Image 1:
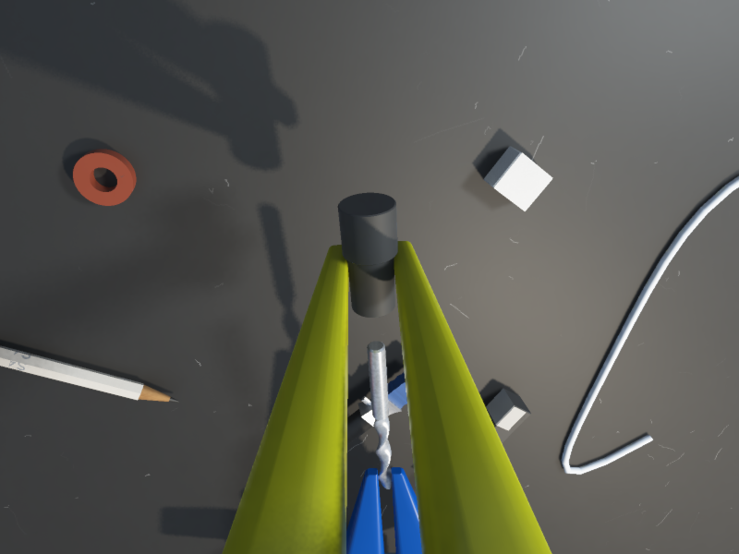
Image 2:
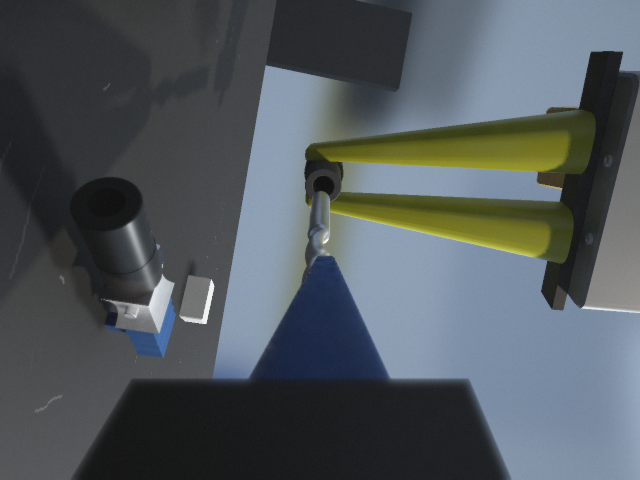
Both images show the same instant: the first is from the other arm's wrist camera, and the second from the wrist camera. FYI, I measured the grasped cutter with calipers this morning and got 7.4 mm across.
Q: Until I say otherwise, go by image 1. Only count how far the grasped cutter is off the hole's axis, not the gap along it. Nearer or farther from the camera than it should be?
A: farther
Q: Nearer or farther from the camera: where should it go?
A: nearer
